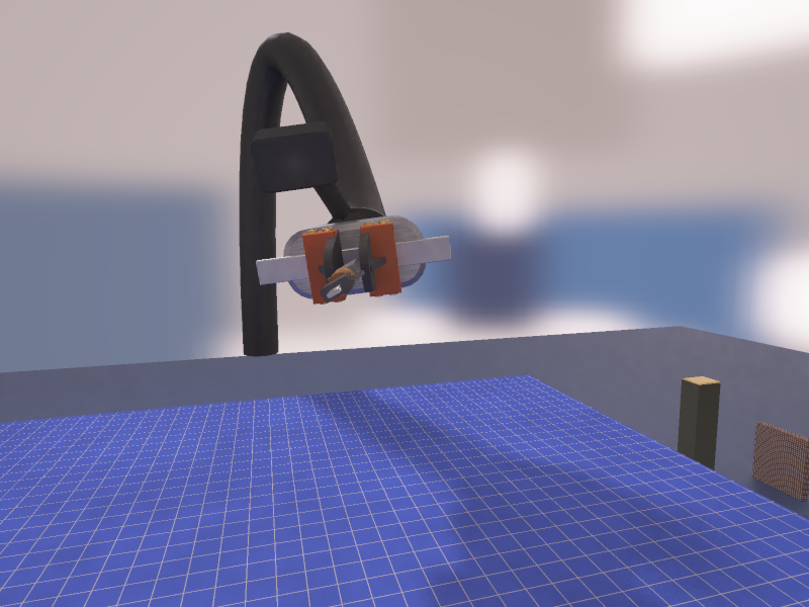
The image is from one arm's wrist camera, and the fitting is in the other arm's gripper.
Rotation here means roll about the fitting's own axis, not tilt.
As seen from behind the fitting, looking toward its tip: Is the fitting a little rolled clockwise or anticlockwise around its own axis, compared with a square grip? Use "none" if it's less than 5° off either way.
Clockwise
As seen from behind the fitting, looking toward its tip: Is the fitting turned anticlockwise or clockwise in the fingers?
Clockwise
